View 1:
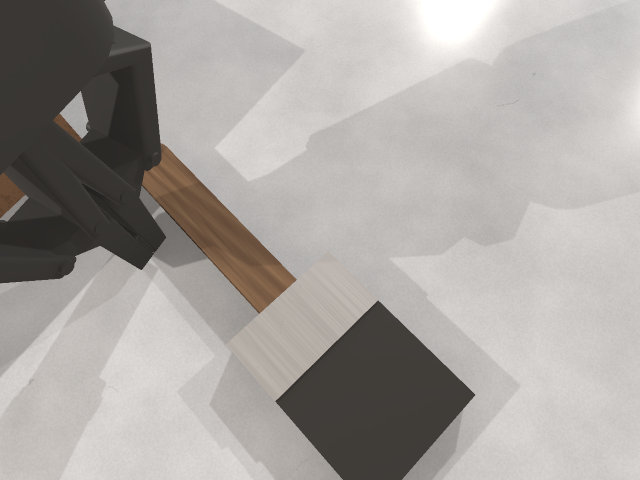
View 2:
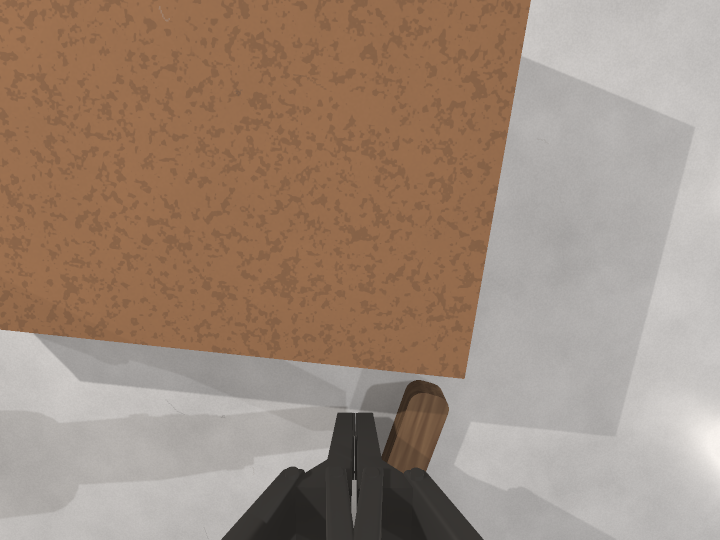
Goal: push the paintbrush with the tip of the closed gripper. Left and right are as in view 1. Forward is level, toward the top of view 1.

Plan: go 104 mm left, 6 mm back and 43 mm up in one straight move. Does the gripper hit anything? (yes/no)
yes
